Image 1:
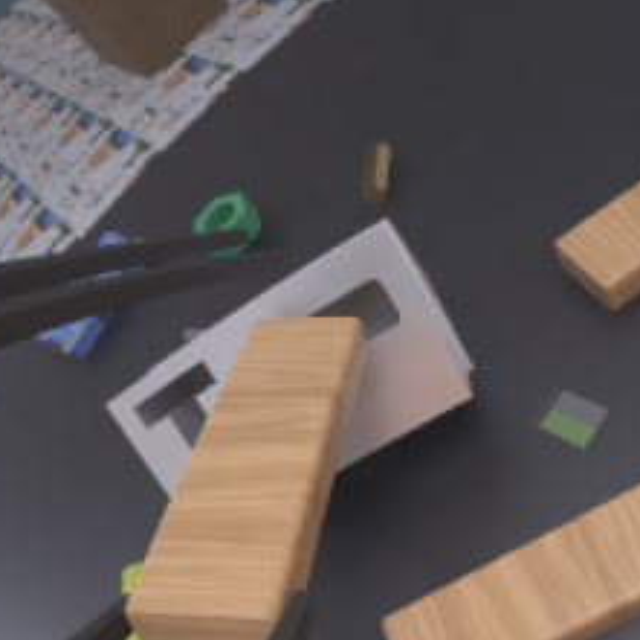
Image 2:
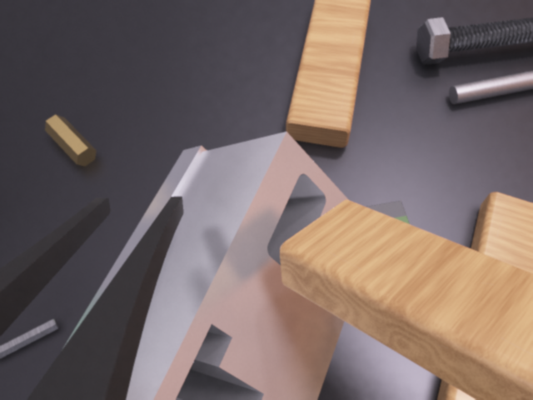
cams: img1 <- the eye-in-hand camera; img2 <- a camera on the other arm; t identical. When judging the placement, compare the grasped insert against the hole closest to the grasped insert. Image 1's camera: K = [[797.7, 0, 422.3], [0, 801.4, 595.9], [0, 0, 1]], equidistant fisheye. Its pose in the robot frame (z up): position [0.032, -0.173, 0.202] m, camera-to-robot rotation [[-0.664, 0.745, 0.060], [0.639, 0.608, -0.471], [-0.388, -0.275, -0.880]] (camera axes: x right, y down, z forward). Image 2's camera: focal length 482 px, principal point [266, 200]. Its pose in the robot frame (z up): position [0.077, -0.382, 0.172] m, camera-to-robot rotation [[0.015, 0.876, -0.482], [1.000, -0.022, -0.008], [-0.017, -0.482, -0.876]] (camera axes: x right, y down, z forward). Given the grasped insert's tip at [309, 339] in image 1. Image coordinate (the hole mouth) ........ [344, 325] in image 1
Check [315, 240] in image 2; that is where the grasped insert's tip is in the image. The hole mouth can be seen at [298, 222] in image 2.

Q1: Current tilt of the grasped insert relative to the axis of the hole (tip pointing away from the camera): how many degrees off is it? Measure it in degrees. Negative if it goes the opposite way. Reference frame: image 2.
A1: -6

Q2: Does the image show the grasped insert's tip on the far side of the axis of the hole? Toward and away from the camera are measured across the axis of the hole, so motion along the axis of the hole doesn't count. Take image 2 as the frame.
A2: No

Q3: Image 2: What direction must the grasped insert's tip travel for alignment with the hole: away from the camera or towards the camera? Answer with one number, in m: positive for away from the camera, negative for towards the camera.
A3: +0.0078

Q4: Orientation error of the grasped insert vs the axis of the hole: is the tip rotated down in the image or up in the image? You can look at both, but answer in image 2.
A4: Up

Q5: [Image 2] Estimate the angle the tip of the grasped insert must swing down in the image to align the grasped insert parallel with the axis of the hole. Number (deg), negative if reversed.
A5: +23

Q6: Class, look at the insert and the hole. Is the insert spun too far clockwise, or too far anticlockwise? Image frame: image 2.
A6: clockwise

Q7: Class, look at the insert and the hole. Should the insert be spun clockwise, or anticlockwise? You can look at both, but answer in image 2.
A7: anticlockwise

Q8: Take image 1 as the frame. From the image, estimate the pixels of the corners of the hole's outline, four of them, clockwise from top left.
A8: [285, 330], [376, 275], [404, 320], [313, 374]

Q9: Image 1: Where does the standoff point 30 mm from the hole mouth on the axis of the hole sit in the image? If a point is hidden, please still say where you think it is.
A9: [333, 339]

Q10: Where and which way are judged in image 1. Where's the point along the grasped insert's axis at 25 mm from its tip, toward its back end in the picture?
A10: [293, 382]

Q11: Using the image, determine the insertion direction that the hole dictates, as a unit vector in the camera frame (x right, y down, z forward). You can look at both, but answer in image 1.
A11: [0.02, -0.46, 0.89]

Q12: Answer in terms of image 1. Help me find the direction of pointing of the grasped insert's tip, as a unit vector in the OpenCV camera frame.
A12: [0.10, -0.77, 0.63]

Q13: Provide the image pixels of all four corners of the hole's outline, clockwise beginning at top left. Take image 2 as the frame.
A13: [301, 169], [328, 197], [295, 277], [264, 251]

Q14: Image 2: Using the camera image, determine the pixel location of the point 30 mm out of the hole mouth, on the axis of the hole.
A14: [363, 220]

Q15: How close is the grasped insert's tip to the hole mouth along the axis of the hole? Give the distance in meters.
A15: 0.0149 m

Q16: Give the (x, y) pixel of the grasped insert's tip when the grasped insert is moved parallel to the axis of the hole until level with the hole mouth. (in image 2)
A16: [284, 240]

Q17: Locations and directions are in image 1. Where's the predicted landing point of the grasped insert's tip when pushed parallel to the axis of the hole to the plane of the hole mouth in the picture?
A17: [316, 332]
